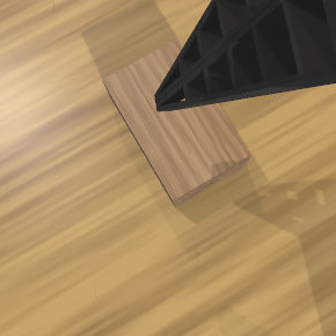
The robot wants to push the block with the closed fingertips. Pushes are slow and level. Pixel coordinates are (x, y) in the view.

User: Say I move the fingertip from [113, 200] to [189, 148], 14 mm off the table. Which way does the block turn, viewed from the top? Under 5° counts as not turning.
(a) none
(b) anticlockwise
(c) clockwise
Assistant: b
